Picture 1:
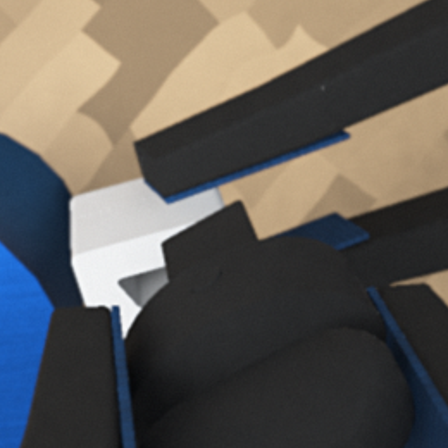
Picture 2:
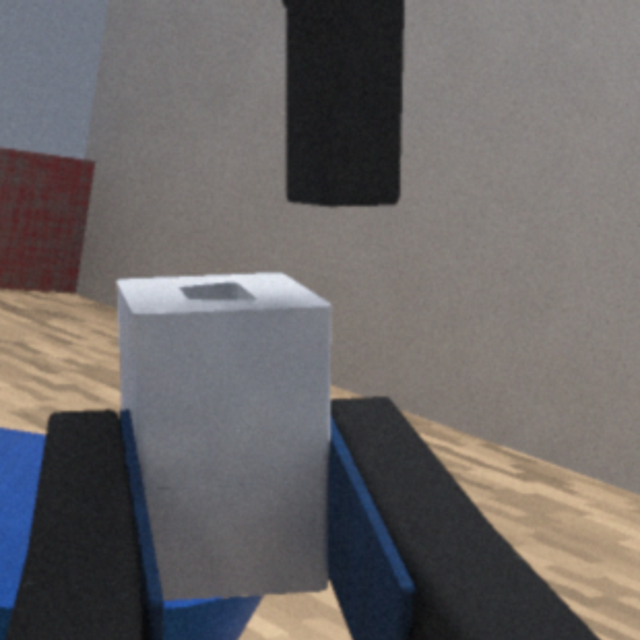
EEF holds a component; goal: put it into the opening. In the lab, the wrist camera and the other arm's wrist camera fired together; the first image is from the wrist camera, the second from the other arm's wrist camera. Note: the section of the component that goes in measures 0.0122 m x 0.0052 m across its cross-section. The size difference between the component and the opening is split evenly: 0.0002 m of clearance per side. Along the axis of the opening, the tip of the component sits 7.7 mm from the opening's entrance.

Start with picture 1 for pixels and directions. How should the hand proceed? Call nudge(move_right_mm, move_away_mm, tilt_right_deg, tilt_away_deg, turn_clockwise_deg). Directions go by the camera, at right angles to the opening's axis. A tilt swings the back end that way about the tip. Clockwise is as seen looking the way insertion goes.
nudge(-7.6, 8.9, 0, 0, 14)

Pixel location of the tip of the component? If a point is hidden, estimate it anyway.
[208, 235]

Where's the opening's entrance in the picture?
[164, 284]

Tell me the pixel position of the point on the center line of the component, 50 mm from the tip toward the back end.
[272, 435]

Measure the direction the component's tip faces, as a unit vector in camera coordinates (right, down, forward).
[-0.12, -0.46, 0.88]

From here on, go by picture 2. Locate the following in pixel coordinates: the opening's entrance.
[215, 291]

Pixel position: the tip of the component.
[335, 202]

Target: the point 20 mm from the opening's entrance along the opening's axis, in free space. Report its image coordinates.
[211, 49]

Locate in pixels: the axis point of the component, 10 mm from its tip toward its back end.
[336, 71]

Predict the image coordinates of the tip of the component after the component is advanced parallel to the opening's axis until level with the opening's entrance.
[334, 299]

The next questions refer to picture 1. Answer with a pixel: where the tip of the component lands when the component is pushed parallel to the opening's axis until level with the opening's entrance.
[202, 214]
